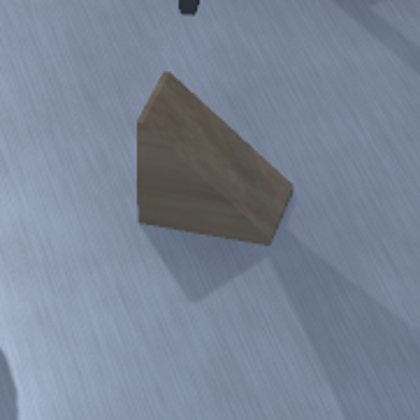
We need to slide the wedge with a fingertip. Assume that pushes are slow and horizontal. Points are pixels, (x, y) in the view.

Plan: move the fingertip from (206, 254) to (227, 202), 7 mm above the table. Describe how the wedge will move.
It slides, and turns counterclockwise by about 25° (seen from above).

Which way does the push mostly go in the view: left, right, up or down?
up
